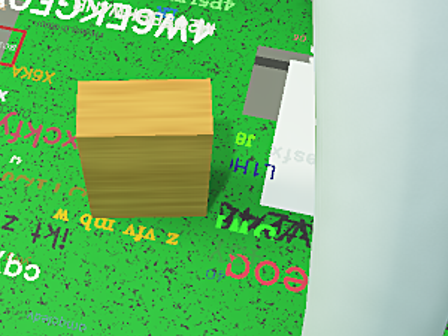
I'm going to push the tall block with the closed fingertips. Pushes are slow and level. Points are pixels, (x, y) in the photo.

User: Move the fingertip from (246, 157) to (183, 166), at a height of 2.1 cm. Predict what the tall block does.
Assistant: It slides along with almost no turn.
